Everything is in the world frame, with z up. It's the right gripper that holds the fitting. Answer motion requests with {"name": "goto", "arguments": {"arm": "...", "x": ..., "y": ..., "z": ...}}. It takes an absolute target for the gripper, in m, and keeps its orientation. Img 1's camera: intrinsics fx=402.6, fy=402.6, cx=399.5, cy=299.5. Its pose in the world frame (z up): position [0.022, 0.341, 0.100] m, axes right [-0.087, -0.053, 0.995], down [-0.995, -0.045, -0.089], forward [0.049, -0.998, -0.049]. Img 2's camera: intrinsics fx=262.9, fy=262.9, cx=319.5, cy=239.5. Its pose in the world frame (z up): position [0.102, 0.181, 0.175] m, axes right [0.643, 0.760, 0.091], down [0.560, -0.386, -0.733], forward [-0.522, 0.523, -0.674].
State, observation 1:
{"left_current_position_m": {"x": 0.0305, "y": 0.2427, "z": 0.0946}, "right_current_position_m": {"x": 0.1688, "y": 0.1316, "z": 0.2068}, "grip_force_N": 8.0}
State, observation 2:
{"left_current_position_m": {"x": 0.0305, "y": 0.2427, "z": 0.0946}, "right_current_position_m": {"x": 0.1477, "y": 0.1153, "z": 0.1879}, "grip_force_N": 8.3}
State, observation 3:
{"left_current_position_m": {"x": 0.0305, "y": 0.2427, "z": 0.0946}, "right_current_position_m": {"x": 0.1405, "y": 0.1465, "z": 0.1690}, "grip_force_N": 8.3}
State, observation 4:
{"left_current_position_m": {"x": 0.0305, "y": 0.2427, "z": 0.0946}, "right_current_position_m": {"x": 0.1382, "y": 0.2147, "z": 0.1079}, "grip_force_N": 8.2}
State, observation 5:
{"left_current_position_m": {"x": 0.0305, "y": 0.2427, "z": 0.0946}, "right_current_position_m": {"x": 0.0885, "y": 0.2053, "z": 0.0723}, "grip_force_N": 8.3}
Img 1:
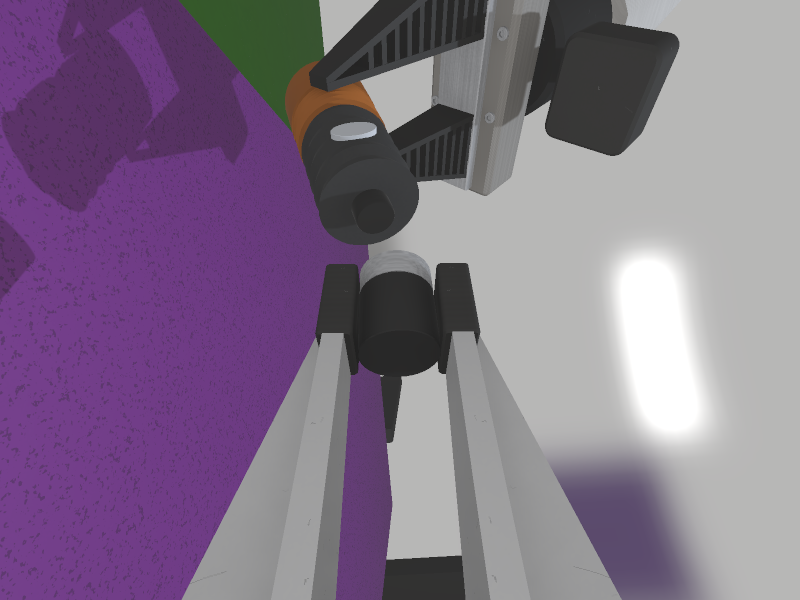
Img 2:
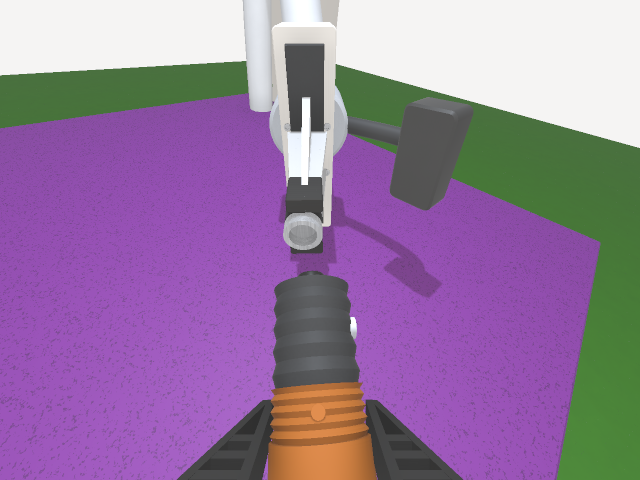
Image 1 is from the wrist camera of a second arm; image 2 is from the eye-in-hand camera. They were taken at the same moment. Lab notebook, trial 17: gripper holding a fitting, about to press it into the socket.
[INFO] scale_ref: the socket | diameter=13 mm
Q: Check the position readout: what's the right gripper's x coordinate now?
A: 0.0885

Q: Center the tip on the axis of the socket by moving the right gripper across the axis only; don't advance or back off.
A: {"name": "goto", "arguments": {"arm": "right", "x": 0.0860, "y": 0.2021, "z": 0.0766}}

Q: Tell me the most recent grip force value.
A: 8.3 N

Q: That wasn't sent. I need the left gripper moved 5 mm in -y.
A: {"name": "goto", "arguments": {"arm": "left", "x": 0.0305, "y": 0.2377, "z": 0.0946}}
